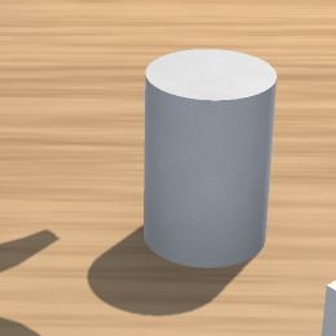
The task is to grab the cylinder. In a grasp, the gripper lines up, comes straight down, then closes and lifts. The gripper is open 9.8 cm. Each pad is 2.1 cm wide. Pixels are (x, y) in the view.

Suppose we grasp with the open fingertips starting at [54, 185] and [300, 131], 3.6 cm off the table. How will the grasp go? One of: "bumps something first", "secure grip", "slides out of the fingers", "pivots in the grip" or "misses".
secure grip
